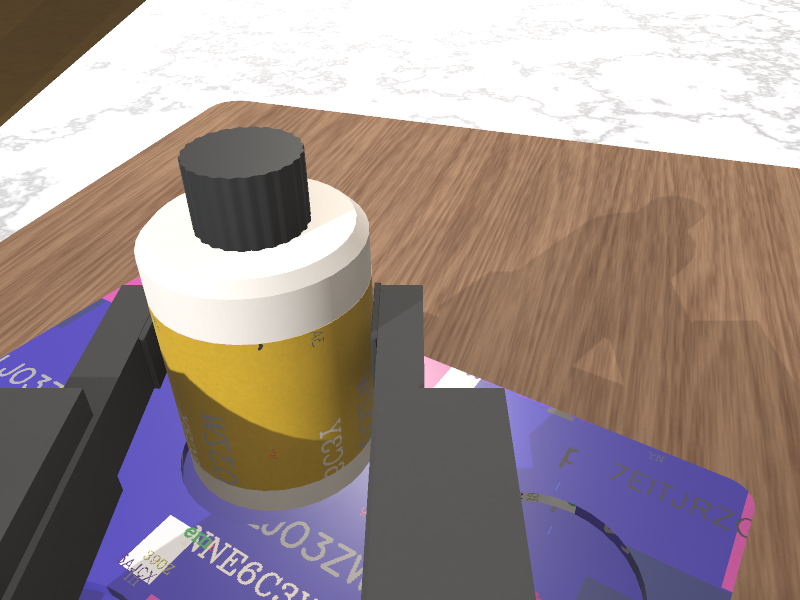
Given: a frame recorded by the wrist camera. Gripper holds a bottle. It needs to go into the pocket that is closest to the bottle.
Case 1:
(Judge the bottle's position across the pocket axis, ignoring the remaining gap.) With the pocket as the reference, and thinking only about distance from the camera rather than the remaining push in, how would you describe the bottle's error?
Closer to the camera than the target

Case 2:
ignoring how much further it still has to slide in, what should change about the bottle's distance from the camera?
make it farther

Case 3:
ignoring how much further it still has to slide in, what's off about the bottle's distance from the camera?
it's too close

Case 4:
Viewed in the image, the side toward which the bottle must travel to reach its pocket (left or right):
Left

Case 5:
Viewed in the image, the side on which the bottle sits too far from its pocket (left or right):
Right
